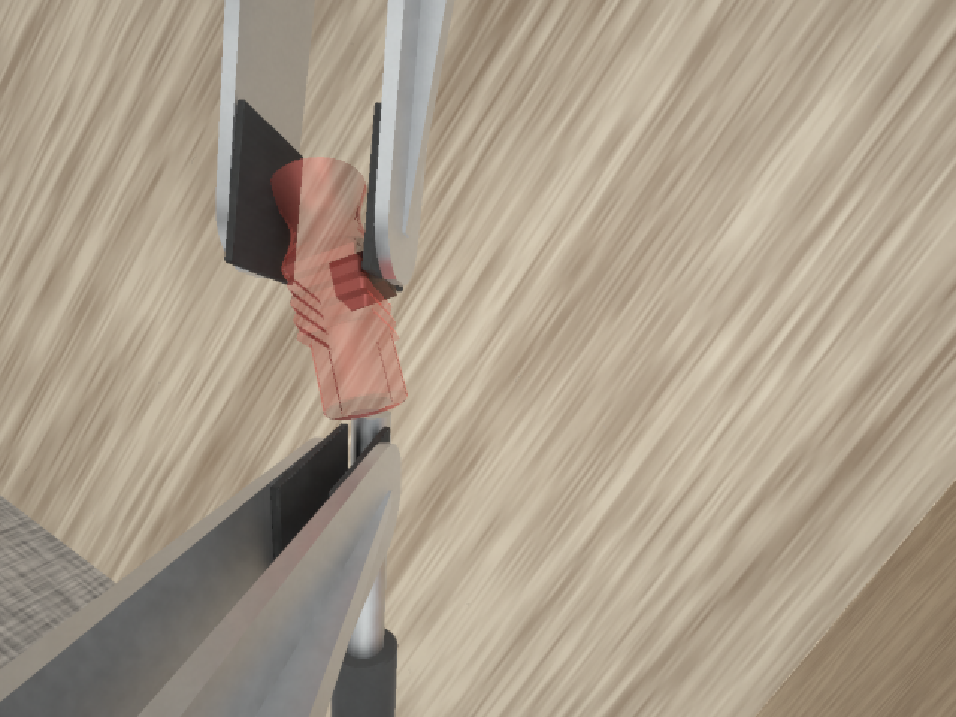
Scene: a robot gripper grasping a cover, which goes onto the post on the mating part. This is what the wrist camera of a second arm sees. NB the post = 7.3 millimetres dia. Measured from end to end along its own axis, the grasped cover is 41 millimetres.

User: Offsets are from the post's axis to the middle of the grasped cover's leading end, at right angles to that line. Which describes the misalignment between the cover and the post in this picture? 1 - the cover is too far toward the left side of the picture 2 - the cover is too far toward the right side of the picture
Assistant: 1
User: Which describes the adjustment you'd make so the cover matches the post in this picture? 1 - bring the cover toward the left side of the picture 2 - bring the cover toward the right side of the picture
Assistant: 2
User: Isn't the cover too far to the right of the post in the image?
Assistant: No
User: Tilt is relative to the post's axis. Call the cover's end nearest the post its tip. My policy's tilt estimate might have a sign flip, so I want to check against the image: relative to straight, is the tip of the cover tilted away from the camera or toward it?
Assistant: The tip is tilted toward the camera.
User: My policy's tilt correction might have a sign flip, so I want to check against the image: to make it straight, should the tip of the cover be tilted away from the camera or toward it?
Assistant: The tip should be tilted away from the camera.
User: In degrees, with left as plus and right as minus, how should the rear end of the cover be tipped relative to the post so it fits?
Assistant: -13°
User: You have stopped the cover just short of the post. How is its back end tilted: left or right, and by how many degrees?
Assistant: Left, 13°
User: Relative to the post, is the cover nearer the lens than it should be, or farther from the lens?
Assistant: Nearer
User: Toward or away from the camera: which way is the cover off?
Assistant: Toward the camera
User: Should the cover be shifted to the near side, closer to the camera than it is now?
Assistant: No
